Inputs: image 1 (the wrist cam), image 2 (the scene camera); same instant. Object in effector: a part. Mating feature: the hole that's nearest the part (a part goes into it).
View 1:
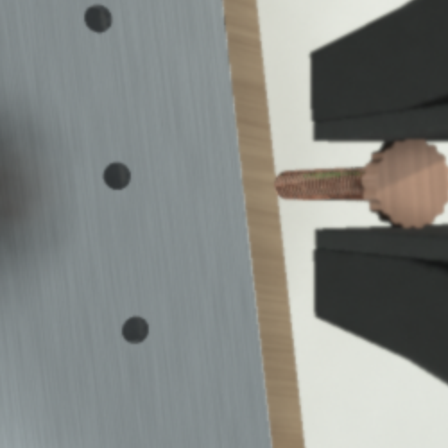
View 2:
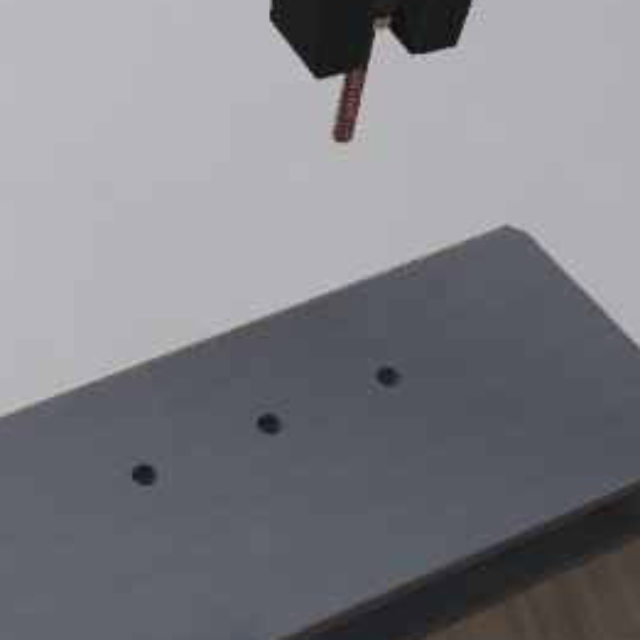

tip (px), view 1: (286, 185)
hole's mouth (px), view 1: (117, 176)
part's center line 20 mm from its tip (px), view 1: (359, 184)
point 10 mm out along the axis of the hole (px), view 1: (131, 175)
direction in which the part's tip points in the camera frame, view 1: [-0.49, -0.02, 0.87]
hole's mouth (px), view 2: (269, 424)
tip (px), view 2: (341, 137)
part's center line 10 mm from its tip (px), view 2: (350, 96)
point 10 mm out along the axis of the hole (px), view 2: (276, 393)
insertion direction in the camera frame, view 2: [-0.06, 0.73, 0.68]
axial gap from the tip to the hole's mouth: 81 mm
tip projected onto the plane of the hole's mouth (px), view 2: (280, 422)
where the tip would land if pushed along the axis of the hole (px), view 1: (115, 188)
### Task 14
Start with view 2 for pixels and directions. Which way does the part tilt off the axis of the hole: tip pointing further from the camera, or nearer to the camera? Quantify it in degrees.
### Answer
0 deg
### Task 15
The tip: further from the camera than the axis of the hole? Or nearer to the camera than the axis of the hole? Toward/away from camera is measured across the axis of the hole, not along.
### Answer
further
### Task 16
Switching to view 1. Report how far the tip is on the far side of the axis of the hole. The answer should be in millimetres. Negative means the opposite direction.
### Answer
0
